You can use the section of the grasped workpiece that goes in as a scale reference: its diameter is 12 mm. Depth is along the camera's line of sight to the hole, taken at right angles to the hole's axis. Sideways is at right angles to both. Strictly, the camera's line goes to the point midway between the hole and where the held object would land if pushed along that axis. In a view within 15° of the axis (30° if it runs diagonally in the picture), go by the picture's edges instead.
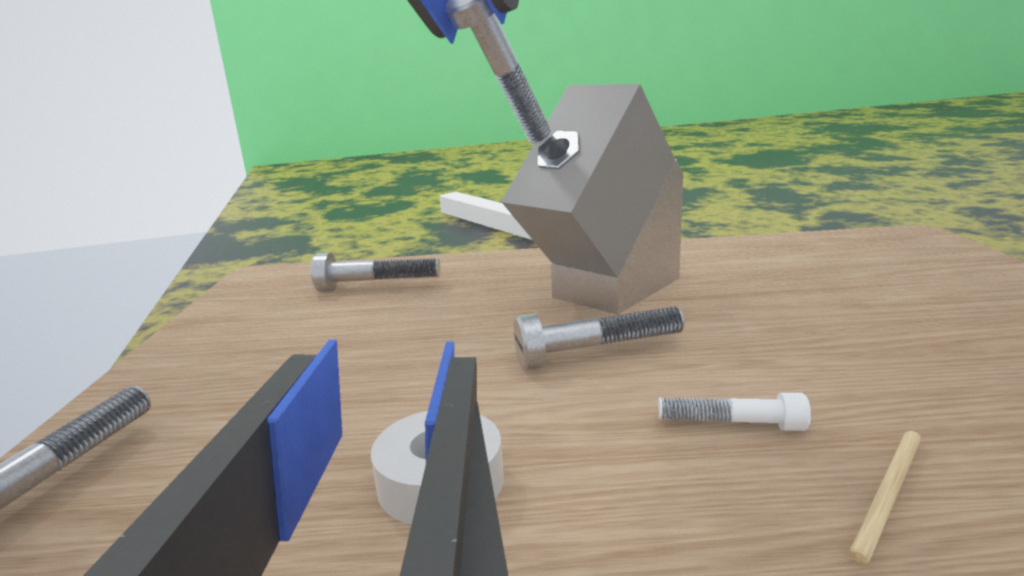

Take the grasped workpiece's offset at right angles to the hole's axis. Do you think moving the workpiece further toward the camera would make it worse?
No
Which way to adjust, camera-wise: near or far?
Near.
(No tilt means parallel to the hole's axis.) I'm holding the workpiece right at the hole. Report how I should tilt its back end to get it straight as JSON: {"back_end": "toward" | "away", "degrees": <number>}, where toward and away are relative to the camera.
{"back_end": "toward", "degrees": 7}
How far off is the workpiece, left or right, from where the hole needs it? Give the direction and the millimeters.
3 mm left
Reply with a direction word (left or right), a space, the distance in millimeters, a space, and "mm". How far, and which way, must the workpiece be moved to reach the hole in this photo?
right 3 mm
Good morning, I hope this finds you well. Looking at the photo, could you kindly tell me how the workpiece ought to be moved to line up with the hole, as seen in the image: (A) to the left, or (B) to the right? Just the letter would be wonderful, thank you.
B
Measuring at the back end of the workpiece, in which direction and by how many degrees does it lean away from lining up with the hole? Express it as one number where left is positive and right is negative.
-6°
